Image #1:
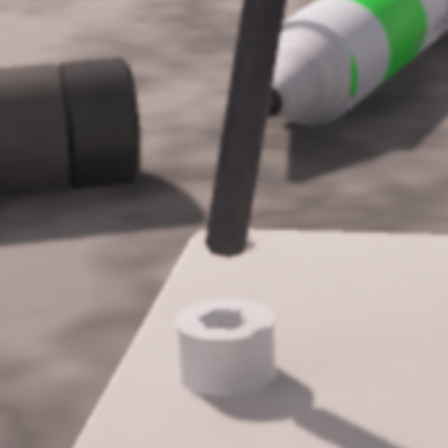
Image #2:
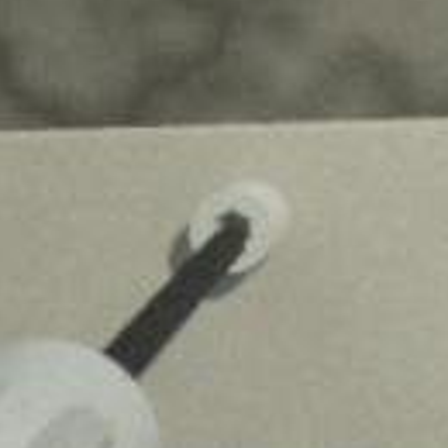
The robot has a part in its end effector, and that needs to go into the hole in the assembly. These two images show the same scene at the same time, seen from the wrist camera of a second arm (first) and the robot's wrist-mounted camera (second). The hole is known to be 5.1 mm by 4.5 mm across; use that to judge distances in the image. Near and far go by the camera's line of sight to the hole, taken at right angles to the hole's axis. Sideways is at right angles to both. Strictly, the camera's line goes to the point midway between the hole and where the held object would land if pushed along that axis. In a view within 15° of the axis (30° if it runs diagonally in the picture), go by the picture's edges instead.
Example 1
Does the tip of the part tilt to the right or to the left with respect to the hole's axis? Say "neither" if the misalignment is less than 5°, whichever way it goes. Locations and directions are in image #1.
left
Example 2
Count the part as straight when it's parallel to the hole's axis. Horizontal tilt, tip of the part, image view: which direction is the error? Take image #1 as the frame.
Left
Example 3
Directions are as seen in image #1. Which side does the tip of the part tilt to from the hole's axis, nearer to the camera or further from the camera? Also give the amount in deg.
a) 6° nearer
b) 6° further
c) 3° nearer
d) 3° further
d
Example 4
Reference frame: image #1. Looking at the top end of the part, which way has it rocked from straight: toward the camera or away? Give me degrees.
Toward the camera, 3°
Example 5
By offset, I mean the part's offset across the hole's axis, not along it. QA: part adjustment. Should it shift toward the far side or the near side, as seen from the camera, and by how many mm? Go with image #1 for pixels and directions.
Near side, 2.6 mm
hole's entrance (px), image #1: [224, 318]
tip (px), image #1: [224, 250]
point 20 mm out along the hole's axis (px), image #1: [217, 136]
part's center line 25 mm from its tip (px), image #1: [261, 24]
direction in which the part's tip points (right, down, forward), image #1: [-0.16, 0.94, 0.31]
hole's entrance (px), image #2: [230, 231]
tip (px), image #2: [231, 240]
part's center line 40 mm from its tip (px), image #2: [63, 427]
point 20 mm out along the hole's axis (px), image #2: [161, 271]
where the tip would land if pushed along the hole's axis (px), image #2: [250, 228]
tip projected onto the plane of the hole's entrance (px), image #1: [226, 308]
